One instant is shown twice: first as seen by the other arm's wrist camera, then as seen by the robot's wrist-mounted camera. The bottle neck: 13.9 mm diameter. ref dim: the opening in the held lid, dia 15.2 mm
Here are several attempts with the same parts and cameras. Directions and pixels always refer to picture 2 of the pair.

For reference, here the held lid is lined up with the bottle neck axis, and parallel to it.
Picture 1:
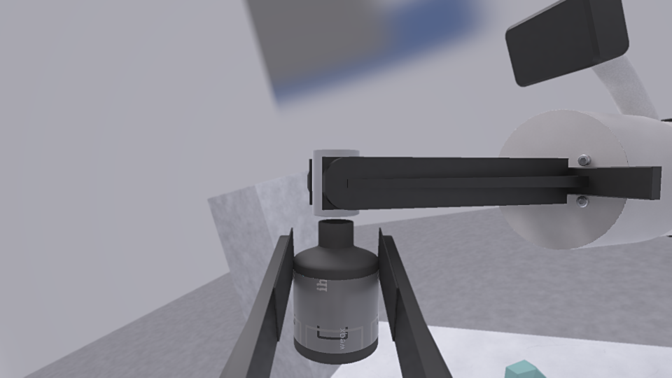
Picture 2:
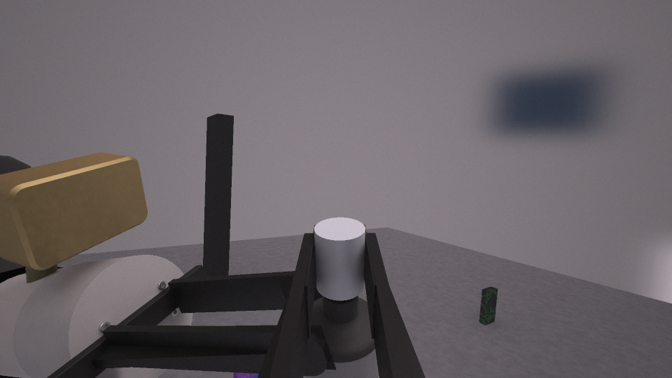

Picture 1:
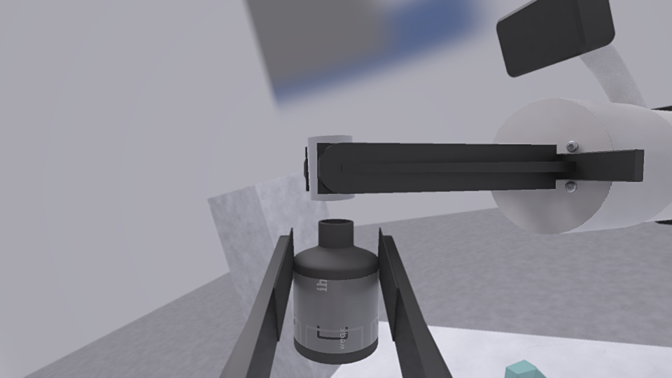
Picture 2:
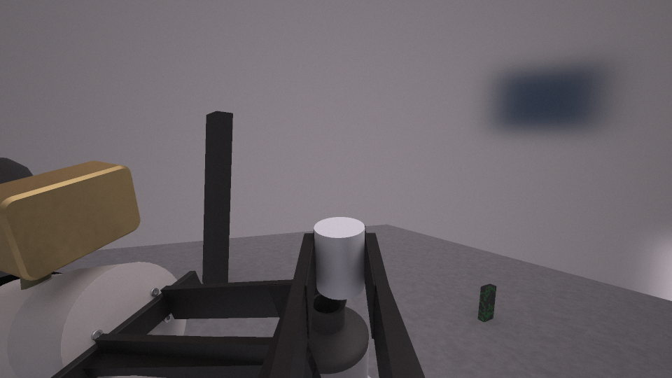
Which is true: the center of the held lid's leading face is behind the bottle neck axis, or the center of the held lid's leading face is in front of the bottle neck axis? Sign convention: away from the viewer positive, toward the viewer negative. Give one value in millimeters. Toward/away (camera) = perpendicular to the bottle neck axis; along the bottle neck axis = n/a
0
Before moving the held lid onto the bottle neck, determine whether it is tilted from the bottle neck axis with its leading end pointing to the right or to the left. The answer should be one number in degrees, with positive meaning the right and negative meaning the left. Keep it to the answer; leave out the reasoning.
0
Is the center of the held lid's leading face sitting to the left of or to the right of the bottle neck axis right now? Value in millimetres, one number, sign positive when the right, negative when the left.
5
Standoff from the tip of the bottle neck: 8 mm

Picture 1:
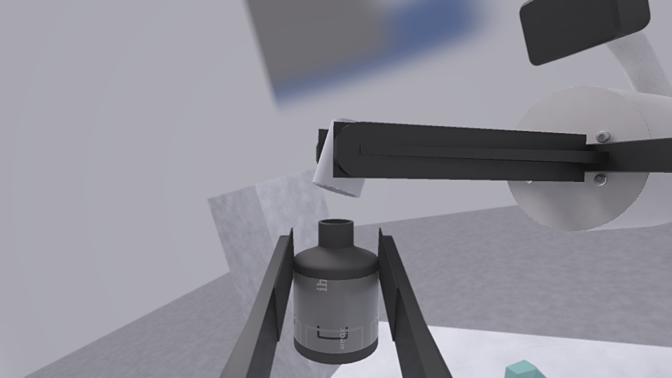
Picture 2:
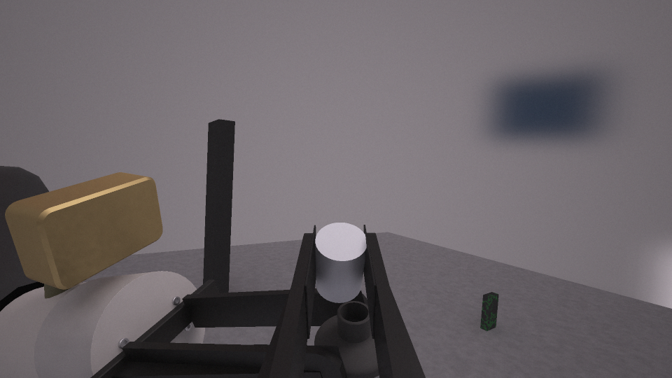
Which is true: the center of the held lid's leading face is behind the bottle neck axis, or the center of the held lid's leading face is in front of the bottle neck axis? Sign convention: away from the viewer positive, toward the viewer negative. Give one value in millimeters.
2
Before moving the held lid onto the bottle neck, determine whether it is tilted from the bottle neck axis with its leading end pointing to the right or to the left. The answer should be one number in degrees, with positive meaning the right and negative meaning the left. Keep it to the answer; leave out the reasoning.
-3
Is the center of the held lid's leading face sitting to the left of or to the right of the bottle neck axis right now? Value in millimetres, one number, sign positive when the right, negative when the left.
-6
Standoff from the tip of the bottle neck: 12 mm

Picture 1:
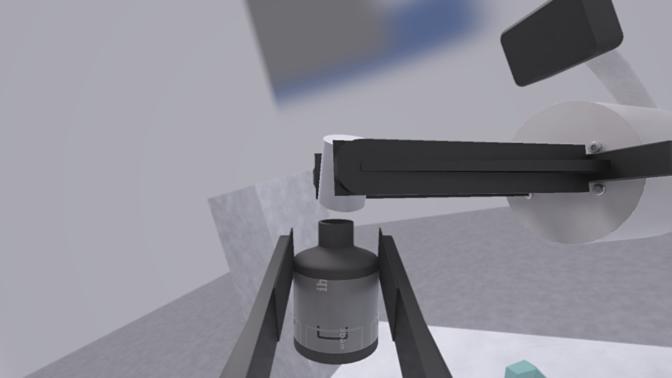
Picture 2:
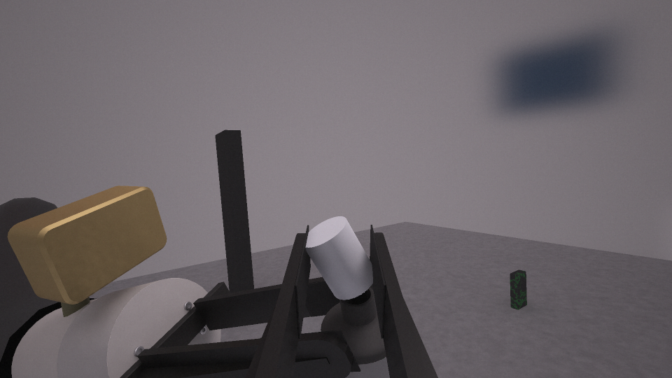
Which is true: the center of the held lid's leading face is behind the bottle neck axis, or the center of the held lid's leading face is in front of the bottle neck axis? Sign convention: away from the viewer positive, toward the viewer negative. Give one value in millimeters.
-2
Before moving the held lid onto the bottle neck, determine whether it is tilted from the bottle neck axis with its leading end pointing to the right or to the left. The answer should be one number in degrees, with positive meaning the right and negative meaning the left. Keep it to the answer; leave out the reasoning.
20
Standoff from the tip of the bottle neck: 7 mm
